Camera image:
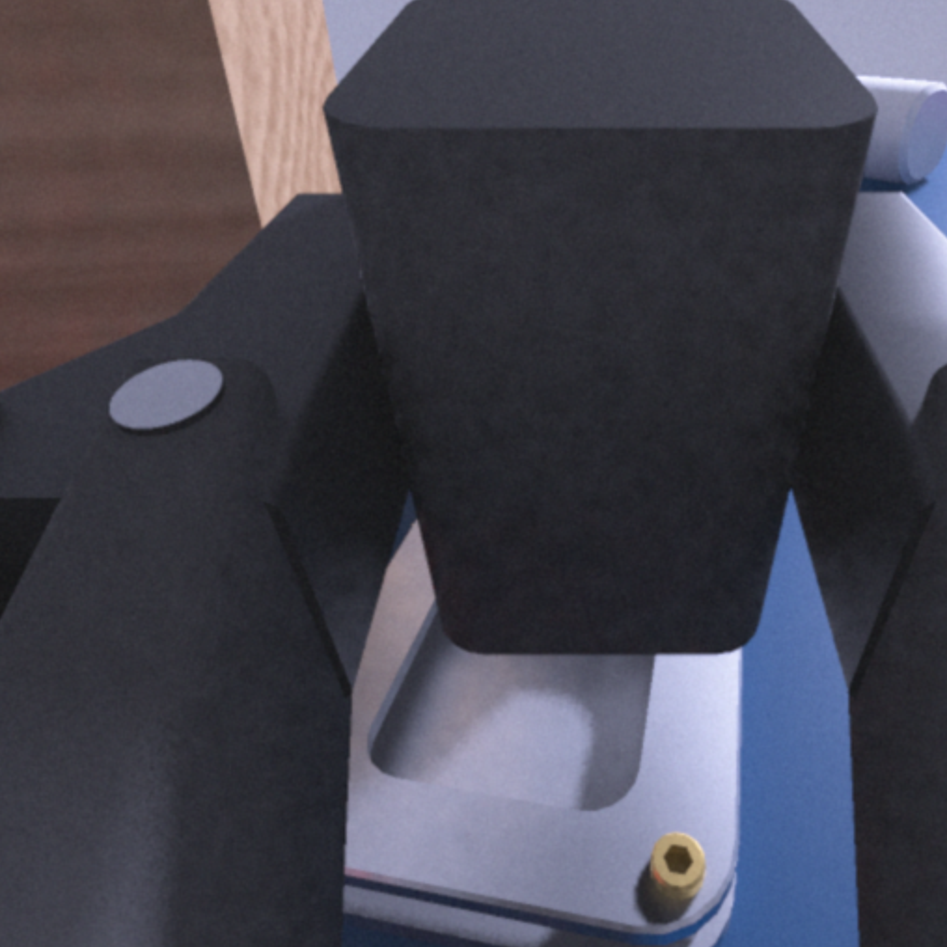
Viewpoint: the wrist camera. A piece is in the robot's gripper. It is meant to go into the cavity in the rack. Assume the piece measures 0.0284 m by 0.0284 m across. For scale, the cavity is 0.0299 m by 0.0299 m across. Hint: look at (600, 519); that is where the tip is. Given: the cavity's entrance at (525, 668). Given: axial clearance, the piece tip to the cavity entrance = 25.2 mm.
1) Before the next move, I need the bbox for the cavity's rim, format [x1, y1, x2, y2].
[348, 564, 665, 819]

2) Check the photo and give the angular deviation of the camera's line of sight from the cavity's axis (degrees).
40°

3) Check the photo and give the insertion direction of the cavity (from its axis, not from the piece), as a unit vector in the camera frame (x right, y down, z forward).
[0.02, 0.90, 0.44]

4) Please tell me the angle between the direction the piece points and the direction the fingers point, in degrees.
90°

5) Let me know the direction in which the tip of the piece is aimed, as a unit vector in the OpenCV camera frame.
[0.00, 0.80, 0.60]

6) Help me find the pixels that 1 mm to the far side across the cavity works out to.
7.1

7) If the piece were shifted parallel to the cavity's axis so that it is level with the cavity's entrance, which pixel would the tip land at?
(605, 692)

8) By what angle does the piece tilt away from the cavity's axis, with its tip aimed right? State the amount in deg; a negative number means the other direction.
0

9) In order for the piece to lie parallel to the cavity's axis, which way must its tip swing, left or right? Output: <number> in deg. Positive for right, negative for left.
0

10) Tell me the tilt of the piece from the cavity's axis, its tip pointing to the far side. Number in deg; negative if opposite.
11

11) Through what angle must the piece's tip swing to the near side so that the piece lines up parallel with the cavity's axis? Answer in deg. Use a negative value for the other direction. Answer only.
11

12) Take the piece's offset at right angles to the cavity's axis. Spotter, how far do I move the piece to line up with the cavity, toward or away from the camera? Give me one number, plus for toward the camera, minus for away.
-4.3 mm

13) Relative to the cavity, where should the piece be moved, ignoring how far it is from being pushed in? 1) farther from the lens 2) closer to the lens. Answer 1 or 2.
1

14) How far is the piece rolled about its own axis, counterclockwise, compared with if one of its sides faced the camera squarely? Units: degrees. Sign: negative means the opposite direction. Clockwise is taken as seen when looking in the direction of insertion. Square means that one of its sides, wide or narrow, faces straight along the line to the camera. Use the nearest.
0

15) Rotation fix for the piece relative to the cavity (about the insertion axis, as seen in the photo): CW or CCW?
CW

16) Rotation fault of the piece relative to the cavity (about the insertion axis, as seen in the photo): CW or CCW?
CCW
